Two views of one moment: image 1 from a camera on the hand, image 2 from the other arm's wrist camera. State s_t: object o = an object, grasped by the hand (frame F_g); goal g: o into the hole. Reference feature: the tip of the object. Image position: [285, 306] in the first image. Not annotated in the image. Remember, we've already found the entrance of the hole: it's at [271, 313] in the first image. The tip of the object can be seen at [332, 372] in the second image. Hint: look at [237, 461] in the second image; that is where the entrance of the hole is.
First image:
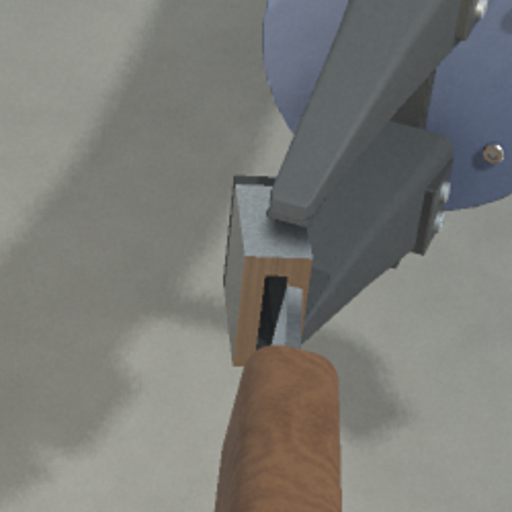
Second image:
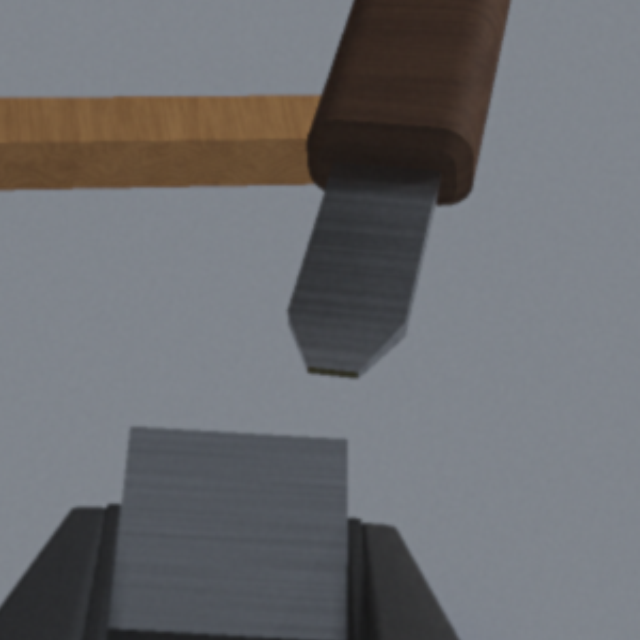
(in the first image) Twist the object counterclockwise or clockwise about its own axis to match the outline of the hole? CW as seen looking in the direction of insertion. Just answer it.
counterclockwise
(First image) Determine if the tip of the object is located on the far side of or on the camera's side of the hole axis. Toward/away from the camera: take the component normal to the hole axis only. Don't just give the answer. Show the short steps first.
The first image: tip at [285, 306], hole at [271, 313]
The second image: tip at [332, 372], hole at [237, 461]
Let g be the gap along the axis, d the offset away from the first image's camera, and s the offset to the right in the first image
s ≈ 2.4 mm
In the first image it looks -0.8 mm out along the axis: 0.59 g + 0.81 d - 0.01 s = -0.8
In the second image it looks 10.4 mm out along the axis: 0.85 g + 0.12 d + 0.51 s = 10.4
Solving: g = 12.2 mm, d = -9.8 mm
So: camera's side
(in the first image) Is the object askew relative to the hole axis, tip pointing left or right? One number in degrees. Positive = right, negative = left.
5
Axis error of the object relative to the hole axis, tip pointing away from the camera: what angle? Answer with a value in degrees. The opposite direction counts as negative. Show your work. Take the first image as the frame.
If it were straight, the object would be seen about 36° from end-on
It's seen about 24° from end-on
Its rear end leans 36 - 24 = 12° towards the camera, so its tip points away from the camera
So: 12
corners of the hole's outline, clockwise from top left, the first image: [265, 275], [288, 276], [278, 350], [255, 350]
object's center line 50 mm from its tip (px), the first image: [276, 462]
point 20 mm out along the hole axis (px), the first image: [282, 387]
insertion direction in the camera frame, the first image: [-0.08, -0.59, 0.80]
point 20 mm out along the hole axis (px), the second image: [245, 312]
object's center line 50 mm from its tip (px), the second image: [403, 110]
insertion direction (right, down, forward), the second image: [-0.05, 0.76, -0.65]
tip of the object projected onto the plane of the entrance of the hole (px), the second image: [331, 466]
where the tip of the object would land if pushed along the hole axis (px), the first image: [278, 263]
